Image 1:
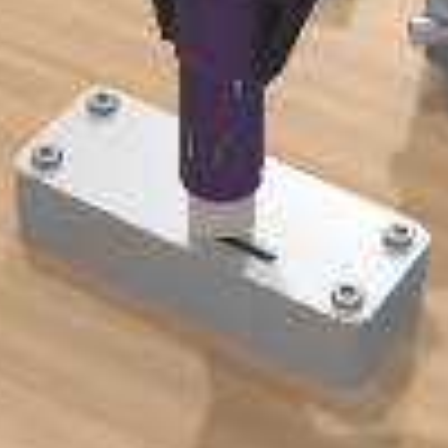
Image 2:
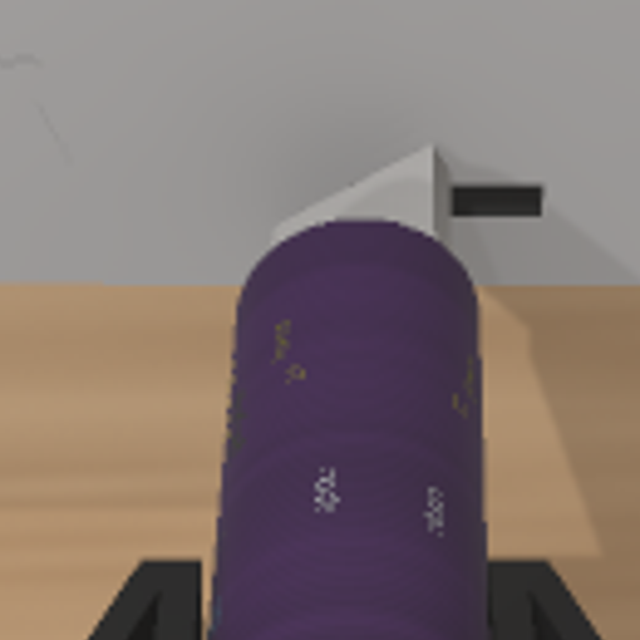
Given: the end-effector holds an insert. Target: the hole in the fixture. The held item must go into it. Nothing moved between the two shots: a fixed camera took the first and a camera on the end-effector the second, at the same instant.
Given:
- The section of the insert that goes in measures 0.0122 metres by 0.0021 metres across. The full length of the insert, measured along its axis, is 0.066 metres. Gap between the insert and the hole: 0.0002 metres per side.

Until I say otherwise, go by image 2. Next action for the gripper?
Swing the insert's rear end 2° to the near side, pivoting on its tip. Roll it 31° clockwise, as seen from its rear end. Move the insert 5.5 mm right and 0.6 mm to the far side. Then slide it straight in.
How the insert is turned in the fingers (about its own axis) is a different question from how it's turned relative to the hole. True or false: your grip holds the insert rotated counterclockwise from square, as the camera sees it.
True
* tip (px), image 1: (221, 232)
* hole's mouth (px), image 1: (245, 247)
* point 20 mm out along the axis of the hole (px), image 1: (249, 167)
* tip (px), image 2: (361, 196)
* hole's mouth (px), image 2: (446, 200)
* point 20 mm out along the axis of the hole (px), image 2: (452, 362)
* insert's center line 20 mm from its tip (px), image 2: (356, 368)
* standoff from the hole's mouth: 0.3 mm
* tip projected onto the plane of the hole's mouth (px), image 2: (361, 193)
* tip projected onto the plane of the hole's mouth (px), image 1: (221, 234)
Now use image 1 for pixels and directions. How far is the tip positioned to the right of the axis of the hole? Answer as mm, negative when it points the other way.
-4.6
